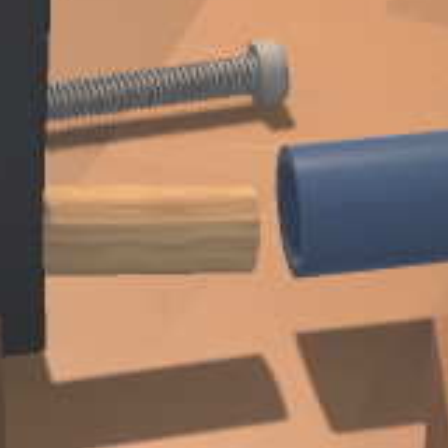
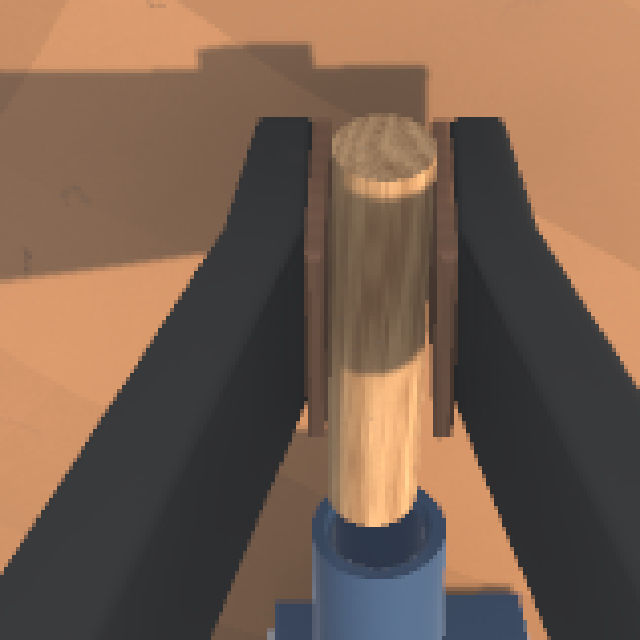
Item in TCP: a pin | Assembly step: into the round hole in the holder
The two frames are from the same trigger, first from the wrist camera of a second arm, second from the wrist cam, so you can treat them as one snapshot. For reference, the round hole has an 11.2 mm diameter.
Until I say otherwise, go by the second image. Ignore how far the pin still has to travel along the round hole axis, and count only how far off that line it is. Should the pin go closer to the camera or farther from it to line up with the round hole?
Closer
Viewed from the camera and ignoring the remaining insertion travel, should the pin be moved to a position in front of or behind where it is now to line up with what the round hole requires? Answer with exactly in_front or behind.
in_front
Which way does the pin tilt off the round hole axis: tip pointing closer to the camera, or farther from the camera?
farther
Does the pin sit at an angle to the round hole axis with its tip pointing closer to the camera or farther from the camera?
farther
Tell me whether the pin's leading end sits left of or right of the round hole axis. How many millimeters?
0.8 mm left
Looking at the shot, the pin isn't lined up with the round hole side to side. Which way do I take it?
Right
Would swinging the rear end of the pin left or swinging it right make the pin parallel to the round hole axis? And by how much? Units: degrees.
1° left
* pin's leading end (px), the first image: (250, 228)
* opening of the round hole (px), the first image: (289, 212)
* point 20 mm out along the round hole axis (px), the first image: (125, 228)
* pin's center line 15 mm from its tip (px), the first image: (127, 229)
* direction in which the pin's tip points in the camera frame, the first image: [0.98, -0.01, 0.21]
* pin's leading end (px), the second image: (372, 489)
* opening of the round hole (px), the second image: (378, 526)
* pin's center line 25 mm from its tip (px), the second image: (377, 340)
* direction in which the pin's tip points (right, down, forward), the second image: [-0.04, 0.83, 0.56]
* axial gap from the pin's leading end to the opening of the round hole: 4.9 mm
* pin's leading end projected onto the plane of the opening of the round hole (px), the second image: (372, 519)
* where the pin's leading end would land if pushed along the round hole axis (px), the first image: (290, 223)
